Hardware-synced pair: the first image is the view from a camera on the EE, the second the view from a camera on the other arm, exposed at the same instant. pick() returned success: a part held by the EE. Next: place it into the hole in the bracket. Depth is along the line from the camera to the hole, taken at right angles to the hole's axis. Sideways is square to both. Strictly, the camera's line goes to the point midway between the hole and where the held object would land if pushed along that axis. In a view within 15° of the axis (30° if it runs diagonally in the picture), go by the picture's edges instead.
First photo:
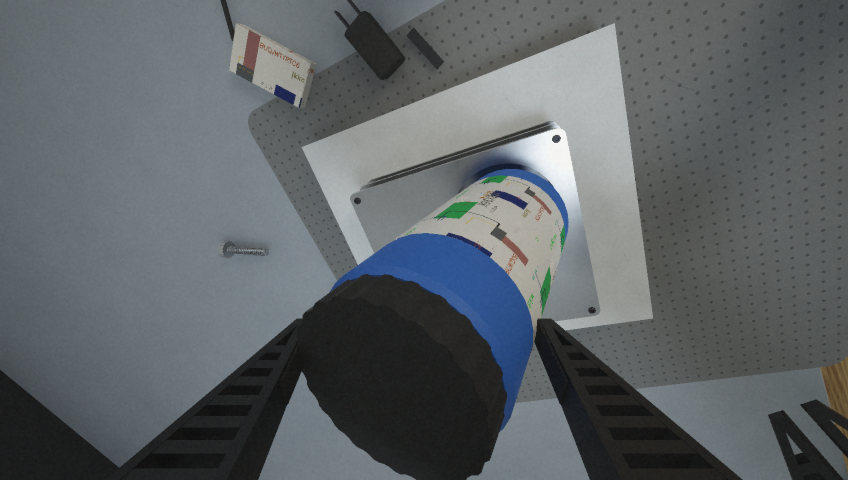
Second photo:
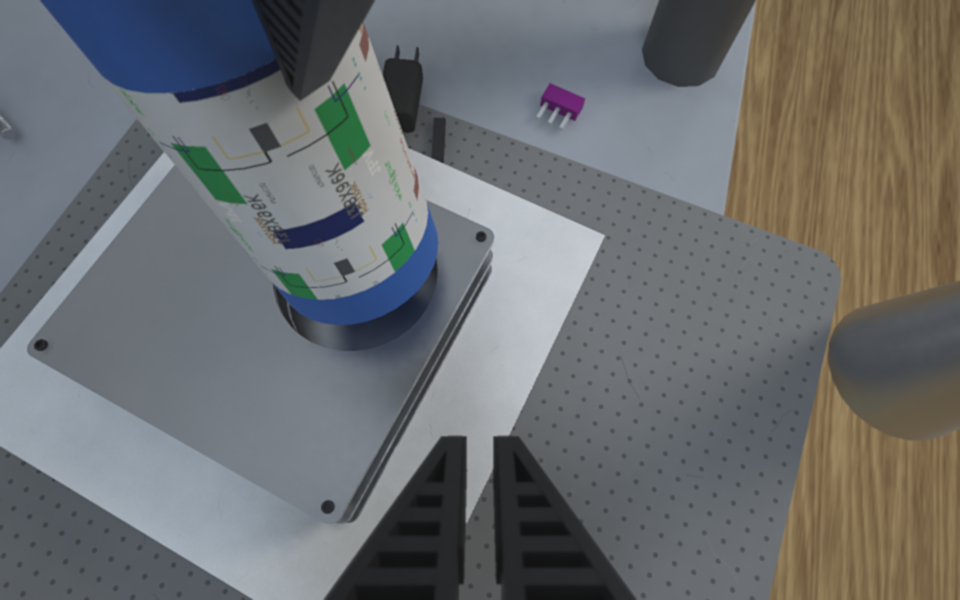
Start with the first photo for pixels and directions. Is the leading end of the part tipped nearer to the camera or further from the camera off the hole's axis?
Further
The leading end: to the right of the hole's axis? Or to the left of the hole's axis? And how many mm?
Right, 4 mm
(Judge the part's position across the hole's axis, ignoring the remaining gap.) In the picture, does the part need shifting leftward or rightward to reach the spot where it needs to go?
It needs shifting leftward.
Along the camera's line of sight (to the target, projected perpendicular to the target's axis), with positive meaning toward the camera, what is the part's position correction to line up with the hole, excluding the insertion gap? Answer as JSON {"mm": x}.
{"mm": -3}
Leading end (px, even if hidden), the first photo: (511, 221)
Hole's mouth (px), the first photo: (505, 216)
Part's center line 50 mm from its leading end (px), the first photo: (486, 254)
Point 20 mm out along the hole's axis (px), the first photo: (505, 228)
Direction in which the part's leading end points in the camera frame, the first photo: [0.46, -0.38, 0.81]
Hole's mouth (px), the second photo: (355, 271)
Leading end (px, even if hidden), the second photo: (359, 256)
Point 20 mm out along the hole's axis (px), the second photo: (346, 251)
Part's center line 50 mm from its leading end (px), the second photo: (309, 166)
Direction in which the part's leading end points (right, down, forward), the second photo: [0.16, 0.53, 0.83]
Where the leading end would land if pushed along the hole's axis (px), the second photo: (366, 272)
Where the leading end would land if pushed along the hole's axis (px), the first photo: (510, 212)
